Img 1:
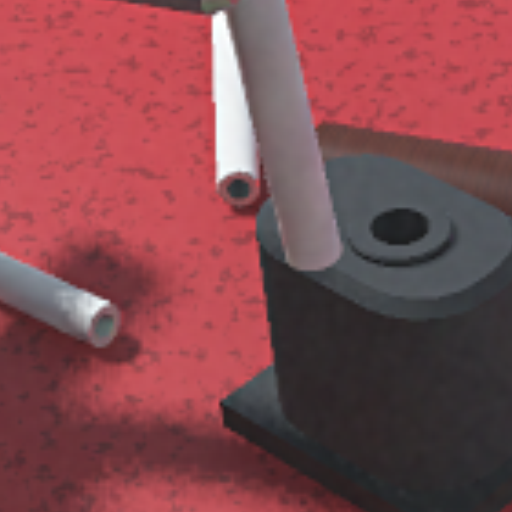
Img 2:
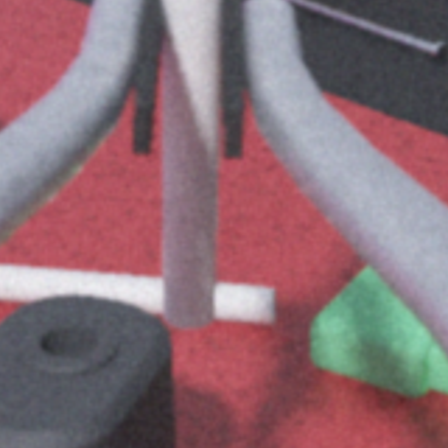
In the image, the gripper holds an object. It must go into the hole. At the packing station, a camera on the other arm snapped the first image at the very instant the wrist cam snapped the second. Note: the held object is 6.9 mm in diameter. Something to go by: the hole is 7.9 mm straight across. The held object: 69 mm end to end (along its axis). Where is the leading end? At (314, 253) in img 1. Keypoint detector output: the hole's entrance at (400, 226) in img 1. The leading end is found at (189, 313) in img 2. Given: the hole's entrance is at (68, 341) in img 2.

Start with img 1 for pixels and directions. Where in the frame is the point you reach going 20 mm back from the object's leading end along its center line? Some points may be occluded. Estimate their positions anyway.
(280, 114)

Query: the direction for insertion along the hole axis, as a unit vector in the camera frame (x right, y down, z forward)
[0.00, 0.67, 0.74]

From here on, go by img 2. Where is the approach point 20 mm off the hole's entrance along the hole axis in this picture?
(58, 210)

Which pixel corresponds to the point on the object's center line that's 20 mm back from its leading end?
(190, 183)

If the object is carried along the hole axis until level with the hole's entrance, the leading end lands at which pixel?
(190, 356)

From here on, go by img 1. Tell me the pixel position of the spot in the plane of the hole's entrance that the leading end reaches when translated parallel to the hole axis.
(319, 297)

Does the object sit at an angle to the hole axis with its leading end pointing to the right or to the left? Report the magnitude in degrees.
right, 6 degrees

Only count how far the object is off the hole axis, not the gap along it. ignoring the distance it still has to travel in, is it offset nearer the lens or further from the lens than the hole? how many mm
nearer the lens, 13.3 mm

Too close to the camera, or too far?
Too close.
